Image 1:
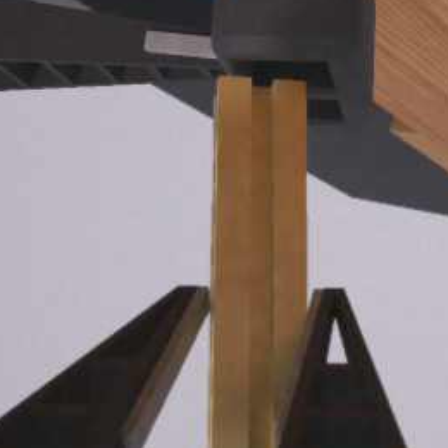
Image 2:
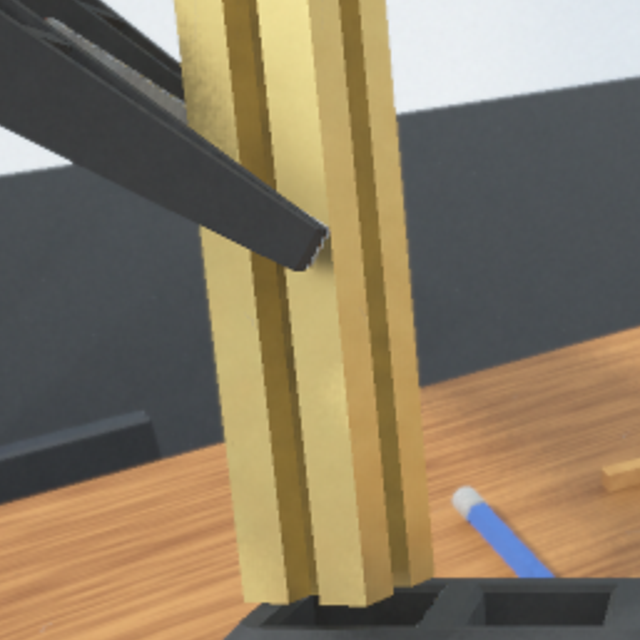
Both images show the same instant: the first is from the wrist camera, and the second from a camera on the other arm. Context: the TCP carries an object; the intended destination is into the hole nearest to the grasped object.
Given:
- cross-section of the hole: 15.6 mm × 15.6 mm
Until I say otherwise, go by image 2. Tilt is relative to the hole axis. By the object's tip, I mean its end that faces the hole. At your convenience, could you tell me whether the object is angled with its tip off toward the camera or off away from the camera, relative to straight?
Toward

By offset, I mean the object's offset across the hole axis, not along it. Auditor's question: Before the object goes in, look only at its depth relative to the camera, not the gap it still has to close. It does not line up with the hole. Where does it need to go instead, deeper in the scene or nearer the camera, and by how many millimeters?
Deeper in the scene, 4.9 mm

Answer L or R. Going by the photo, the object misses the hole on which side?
L

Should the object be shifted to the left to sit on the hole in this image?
No
